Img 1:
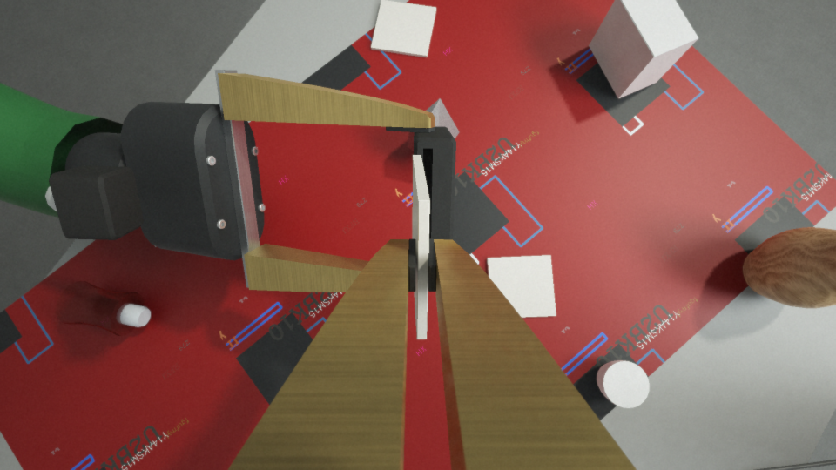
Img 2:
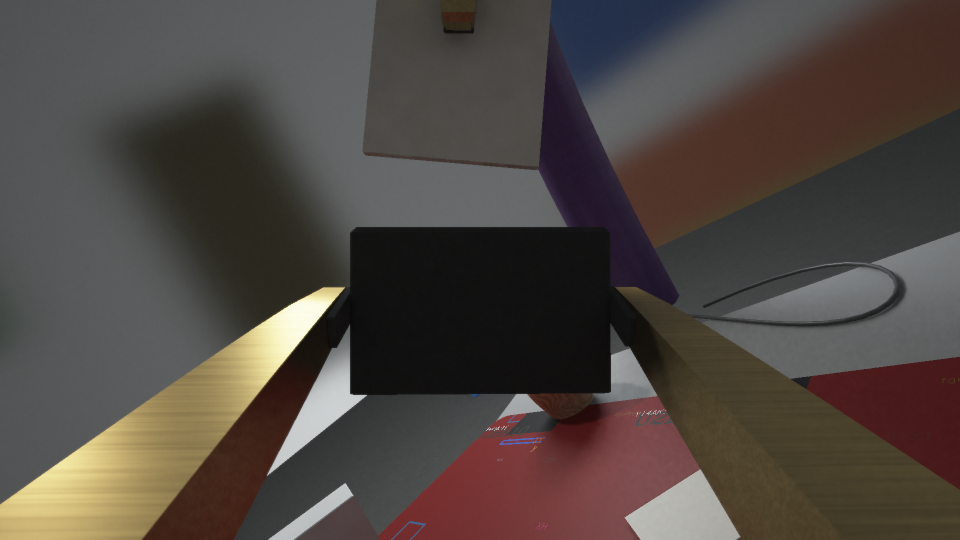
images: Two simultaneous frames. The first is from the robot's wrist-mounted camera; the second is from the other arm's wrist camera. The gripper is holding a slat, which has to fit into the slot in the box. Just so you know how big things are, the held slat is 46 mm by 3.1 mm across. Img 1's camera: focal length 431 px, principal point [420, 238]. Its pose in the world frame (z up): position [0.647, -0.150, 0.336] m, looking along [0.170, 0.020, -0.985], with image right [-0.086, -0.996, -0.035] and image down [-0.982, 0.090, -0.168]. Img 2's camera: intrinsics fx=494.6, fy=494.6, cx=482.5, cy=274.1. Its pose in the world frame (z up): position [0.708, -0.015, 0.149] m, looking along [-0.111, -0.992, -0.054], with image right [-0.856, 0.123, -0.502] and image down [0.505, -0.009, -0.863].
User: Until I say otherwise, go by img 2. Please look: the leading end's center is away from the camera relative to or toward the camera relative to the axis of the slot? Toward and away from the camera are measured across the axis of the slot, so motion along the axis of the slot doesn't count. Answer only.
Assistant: toward
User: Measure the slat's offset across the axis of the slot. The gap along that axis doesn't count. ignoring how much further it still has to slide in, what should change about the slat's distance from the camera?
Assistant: make it farther
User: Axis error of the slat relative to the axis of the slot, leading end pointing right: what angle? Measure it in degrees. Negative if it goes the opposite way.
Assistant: -5
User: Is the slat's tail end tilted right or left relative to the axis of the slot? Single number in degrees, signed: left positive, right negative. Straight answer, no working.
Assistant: -5
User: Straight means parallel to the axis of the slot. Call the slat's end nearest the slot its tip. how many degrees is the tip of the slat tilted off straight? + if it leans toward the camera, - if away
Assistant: +2°
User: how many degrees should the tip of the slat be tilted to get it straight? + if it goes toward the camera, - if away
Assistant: -2°
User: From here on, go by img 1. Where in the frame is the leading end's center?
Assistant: [416, 213]
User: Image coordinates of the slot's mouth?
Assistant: [427, 203]
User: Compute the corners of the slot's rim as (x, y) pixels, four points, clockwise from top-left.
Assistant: [423, 148], [432, 148], [430, 254], [421, 254]
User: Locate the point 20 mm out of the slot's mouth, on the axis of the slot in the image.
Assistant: [428, 217]
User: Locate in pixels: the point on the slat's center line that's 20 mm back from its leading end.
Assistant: [418, 234]
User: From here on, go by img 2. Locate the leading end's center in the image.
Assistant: [451, 161]
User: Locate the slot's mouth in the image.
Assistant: [455, 228]
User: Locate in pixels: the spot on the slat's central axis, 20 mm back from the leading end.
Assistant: [457, 87]
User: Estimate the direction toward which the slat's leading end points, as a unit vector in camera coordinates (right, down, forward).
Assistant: [-0.08, 1.00, -0.05]
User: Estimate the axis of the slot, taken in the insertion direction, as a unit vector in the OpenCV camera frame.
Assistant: [0.00, 1.00, -0.01]
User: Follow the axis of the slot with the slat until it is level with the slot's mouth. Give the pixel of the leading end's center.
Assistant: [451, 226]
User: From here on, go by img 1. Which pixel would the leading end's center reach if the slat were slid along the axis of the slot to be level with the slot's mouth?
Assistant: [416, 201]
